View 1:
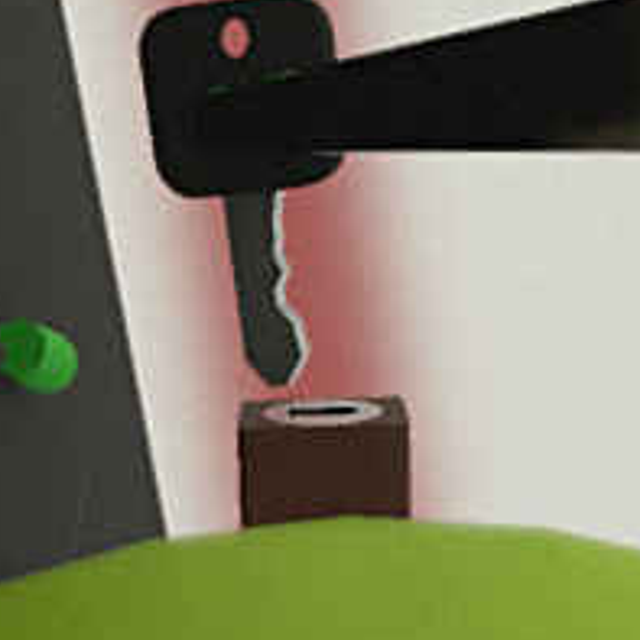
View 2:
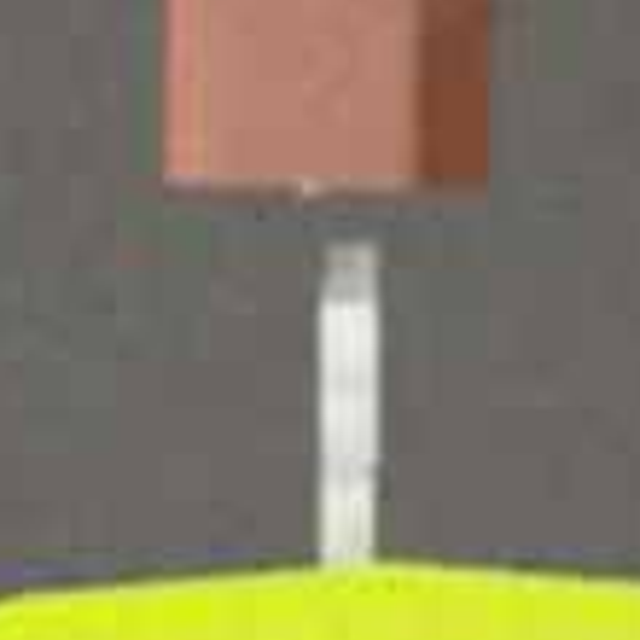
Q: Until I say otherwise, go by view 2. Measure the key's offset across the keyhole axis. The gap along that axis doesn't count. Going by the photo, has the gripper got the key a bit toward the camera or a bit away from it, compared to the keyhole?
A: A bit away from the camera, 3.9 mm.

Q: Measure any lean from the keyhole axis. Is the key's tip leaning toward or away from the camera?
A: It's leaning toward the camera.

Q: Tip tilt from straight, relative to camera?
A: 6° toward the camera.

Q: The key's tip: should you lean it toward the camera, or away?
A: away

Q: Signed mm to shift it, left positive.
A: 1.1 mm

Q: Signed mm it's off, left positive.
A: -1.1 mm

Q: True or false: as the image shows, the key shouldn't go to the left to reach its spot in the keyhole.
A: False
